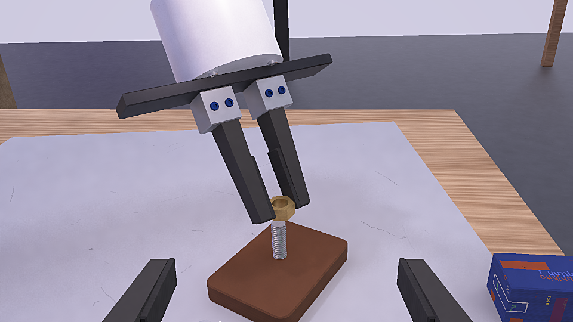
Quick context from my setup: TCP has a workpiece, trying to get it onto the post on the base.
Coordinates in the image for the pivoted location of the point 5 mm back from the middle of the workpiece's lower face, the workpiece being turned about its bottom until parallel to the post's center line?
(280, 205)
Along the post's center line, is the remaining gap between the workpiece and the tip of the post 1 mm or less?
no
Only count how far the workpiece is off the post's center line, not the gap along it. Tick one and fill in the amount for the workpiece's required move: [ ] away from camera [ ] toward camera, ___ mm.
Away from camera, 2.6 mm
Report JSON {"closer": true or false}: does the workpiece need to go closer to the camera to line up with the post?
{"closer": false}
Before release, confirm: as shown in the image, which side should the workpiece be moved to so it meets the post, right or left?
Left
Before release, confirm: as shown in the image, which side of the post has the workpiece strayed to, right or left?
Right
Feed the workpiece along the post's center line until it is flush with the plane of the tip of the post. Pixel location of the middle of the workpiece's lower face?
(281, 225)
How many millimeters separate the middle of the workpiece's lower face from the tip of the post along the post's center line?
7.1 mm
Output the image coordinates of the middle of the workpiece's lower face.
(280, 213)
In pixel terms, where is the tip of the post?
(278, 222)
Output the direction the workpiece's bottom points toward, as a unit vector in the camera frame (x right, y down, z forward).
[0.04, 0.88, 0.47]
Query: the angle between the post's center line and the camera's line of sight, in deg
56.6
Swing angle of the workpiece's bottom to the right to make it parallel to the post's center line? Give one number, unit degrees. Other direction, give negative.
-0.5
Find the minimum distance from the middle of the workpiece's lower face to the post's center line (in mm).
3.0
